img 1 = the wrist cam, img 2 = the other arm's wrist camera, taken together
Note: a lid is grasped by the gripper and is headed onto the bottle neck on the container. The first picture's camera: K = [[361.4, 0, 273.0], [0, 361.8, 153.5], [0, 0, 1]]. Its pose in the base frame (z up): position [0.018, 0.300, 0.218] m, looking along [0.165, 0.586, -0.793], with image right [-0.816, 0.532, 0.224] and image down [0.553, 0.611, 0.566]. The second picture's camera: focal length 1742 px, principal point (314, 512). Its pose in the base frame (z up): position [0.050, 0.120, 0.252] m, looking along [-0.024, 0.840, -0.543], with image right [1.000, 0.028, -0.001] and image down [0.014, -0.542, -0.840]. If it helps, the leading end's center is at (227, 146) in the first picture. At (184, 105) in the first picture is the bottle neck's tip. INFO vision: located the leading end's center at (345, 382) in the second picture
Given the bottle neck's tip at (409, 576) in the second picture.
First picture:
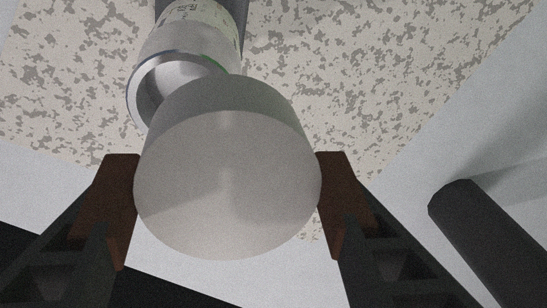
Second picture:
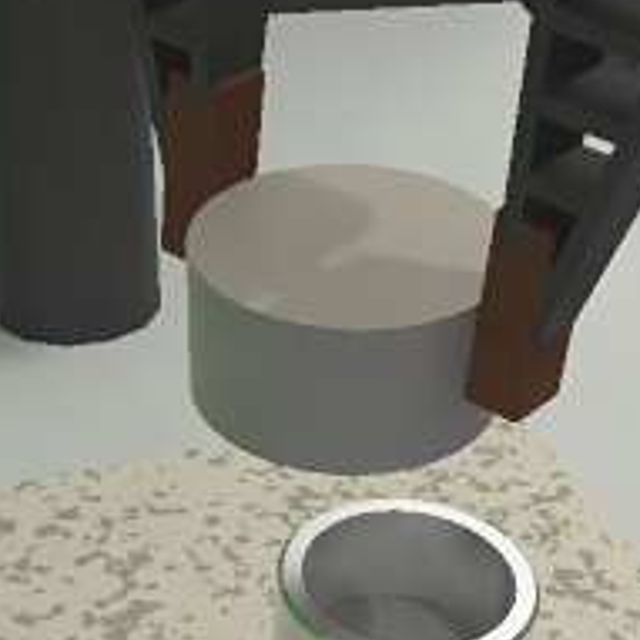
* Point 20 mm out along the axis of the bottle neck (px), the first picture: (178, 132)
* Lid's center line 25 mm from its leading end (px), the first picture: (231, 195)
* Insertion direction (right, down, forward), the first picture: [-0.11, -0.56, 0.82]
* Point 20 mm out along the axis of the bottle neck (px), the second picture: (424, 477)
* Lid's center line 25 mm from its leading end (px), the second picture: (351, 240)
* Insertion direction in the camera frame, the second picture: [-0.08, 0.79, 0.61]
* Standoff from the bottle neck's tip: 29.8 mm
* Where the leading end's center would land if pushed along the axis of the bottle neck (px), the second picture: (328, 533)
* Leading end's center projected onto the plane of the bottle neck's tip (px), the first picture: (227, 104)

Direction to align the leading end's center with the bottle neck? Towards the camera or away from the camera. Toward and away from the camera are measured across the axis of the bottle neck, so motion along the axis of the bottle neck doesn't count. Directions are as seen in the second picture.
Towards

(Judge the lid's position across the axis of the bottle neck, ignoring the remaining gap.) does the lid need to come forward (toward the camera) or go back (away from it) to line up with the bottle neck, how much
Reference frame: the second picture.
forward, 8.5 mm

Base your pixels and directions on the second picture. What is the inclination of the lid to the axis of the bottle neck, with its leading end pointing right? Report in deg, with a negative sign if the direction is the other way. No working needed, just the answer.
+3.3

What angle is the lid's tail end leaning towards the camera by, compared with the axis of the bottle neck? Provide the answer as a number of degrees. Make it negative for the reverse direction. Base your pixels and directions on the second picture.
+0.9

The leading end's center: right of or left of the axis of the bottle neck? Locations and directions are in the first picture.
Right

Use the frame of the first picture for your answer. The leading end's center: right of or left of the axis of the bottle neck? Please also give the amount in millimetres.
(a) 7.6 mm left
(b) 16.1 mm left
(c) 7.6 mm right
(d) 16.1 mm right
d

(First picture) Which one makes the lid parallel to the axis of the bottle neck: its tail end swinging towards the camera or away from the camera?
Away
